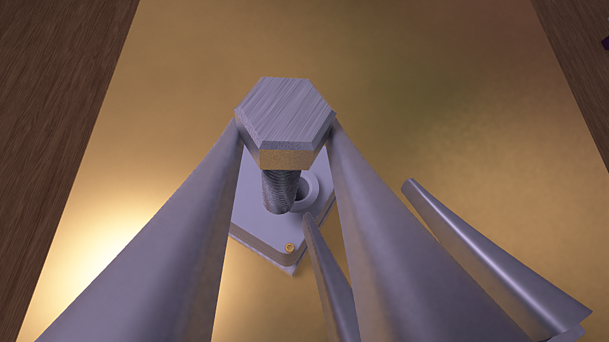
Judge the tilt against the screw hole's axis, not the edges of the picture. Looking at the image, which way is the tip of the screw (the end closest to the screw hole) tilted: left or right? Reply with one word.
left
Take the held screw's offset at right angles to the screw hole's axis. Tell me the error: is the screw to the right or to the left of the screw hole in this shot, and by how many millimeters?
To the left, 11.3 millimeters
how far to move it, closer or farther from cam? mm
farther, 19.8 mm
